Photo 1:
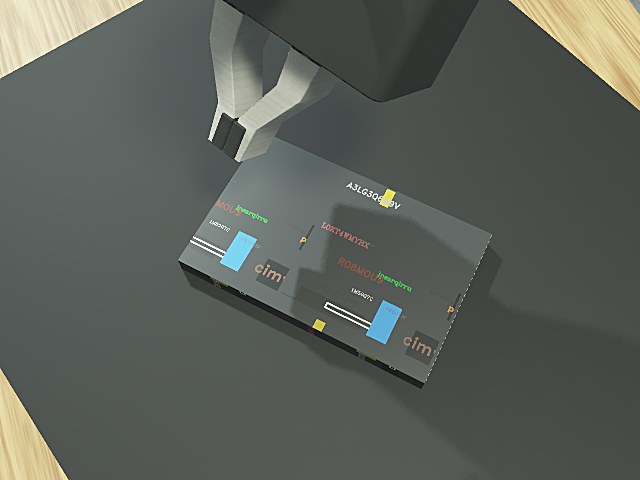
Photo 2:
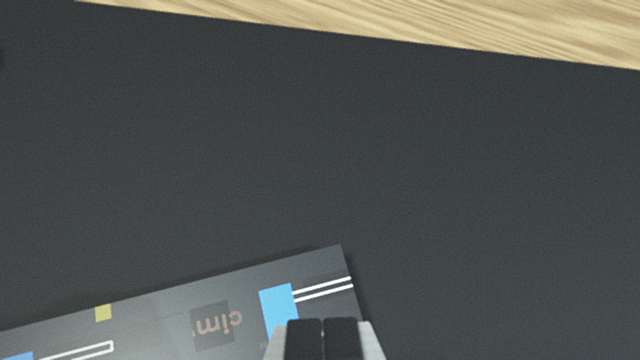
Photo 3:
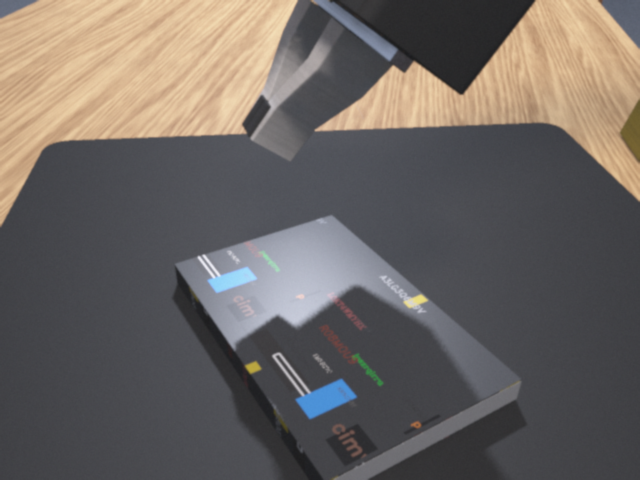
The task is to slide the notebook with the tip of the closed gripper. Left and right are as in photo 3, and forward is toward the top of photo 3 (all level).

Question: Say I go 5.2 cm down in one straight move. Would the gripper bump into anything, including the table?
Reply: No.
